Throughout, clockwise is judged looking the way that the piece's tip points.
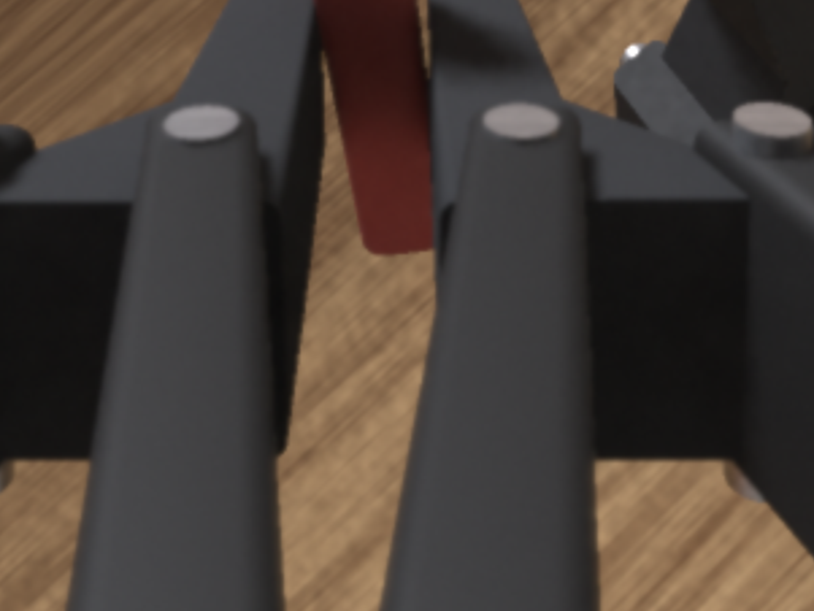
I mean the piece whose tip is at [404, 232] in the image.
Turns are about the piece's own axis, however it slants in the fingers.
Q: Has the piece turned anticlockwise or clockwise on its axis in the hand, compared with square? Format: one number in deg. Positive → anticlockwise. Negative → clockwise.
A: 4
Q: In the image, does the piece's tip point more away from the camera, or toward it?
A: Away
